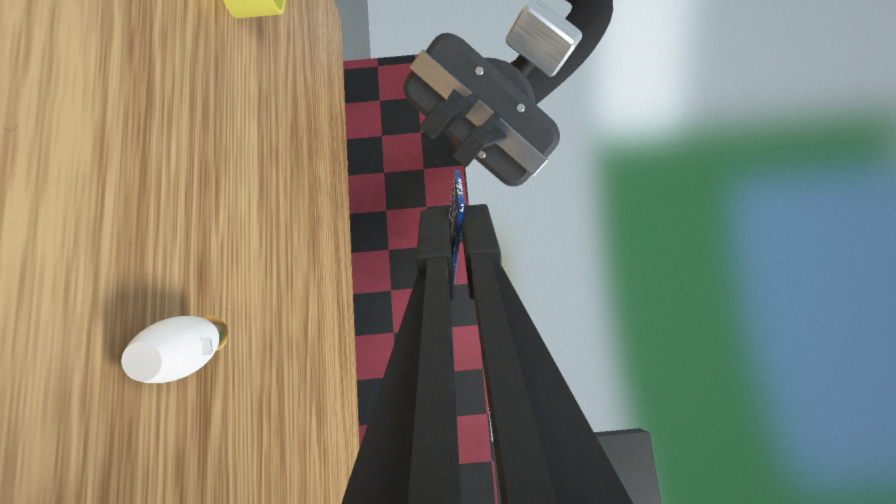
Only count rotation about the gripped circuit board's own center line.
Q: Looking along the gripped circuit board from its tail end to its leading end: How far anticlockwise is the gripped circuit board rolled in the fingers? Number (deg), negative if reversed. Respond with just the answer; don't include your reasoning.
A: -11
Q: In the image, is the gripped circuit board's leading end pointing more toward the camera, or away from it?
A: away
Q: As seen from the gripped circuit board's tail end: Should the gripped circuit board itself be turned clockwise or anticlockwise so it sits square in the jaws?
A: anticlockwise
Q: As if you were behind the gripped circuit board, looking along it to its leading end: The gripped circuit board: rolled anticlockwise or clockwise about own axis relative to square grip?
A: clockwise
